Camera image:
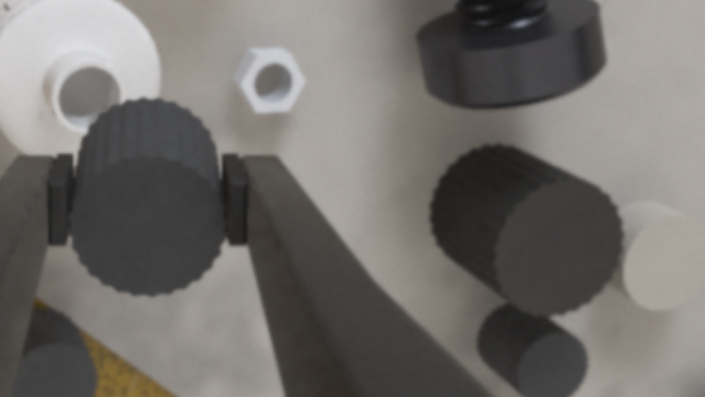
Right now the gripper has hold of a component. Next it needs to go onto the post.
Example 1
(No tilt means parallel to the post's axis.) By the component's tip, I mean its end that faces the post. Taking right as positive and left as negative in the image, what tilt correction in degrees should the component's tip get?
-13.7°
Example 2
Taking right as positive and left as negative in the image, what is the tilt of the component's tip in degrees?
13.7°
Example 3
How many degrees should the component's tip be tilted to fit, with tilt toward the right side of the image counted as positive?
-13.7°
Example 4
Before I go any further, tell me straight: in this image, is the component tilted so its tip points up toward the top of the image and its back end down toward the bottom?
Yes
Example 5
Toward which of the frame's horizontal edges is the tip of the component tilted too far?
Toward the top edge
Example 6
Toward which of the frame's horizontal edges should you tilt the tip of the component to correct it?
Toward the bottom edge
